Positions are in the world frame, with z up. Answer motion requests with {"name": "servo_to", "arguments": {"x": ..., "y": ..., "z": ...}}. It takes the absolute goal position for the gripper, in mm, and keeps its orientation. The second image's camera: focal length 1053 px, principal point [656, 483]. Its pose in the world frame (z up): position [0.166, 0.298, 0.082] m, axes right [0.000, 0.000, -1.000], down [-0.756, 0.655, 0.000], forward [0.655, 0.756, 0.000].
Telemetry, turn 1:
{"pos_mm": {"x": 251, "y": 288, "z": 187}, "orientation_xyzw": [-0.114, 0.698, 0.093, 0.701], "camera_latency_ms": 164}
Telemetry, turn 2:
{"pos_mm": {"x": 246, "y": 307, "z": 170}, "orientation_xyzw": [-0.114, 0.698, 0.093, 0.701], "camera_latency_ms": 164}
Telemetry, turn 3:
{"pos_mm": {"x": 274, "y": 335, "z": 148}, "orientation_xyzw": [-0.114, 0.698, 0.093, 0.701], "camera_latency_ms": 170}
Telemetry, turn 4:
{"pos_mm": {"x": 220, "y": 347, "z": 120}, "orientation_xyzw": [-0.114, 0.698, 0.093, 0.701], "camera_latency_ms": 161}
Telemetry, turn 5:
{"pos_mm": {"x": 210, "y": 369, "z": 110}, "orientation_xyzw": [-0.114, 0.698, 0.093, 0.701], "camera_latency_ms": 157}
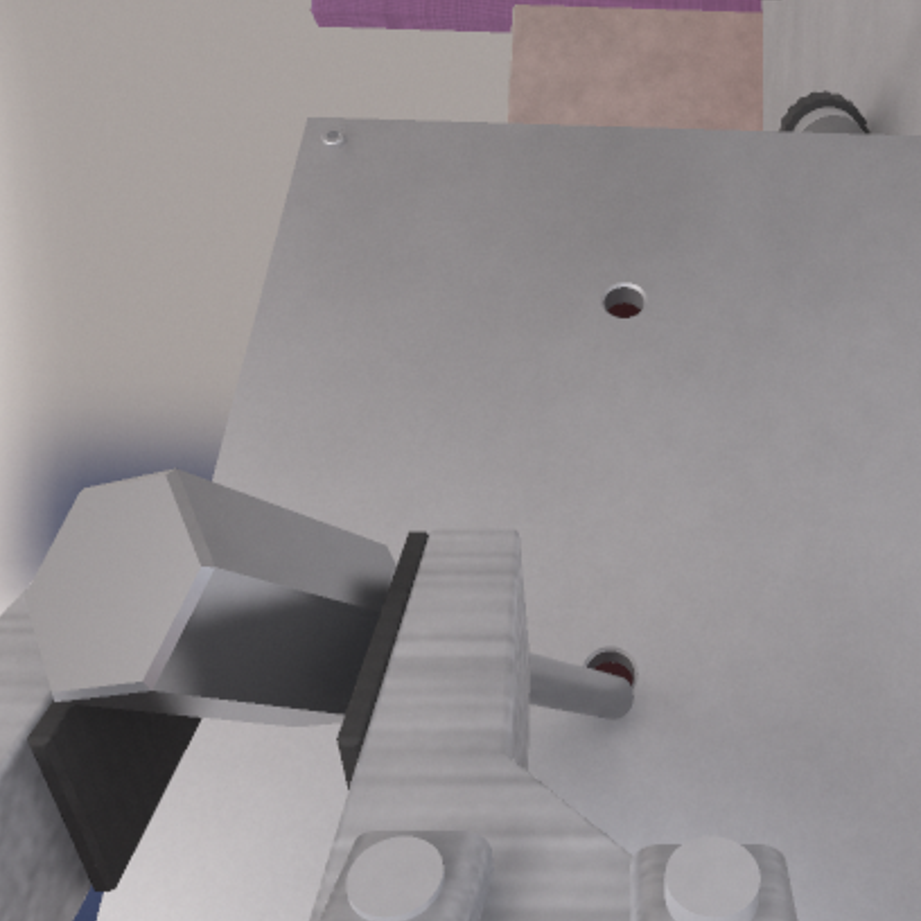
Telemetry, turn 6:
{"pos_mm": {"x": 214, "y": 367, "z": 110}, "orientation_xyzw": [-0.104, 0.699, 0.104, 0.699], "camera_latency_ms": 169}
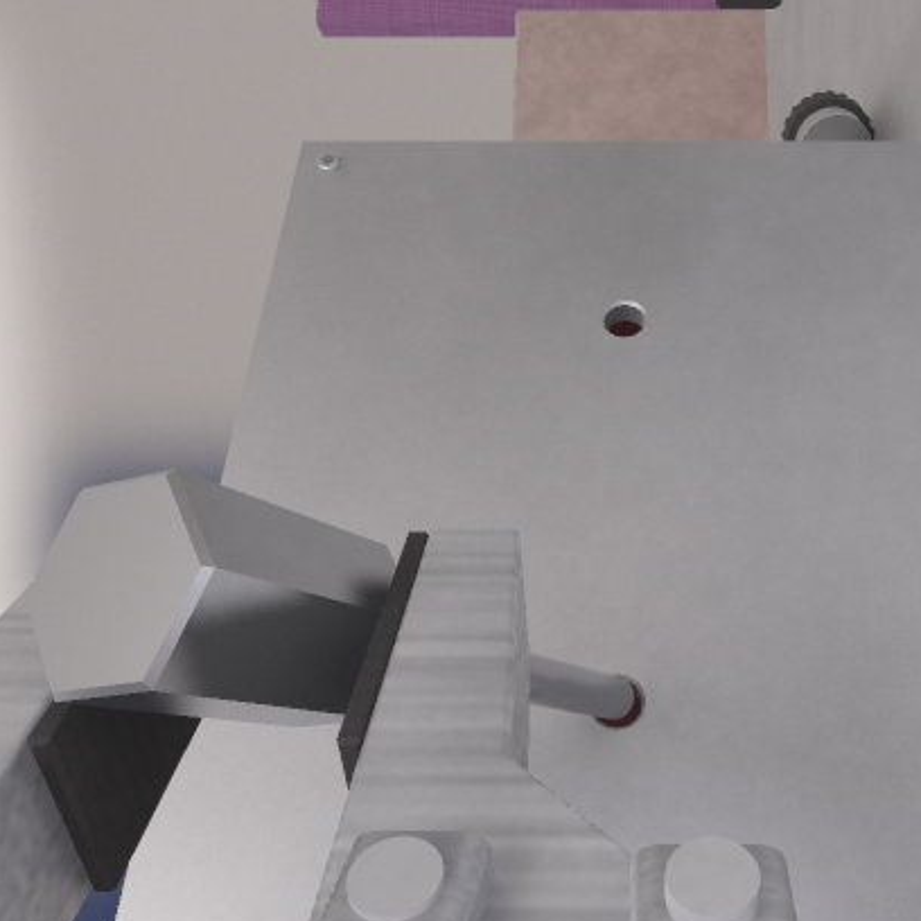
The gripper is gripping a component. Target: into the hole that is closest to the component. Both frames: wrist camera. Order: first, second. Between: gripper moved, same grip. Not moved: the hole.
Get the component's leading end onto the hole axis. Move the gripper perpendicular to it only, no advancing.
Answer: {"name": "servo_to", "arguments": {"x": 214, "y": 367, "z": 110}}
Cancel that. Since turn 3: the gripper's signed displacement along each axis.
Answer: {"x": -60, "y": 32, "z": -38}
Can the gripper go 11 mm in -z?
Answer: {"name": "servo_to", "arguments": {"x": 214, "y": 367, "z": 99}}
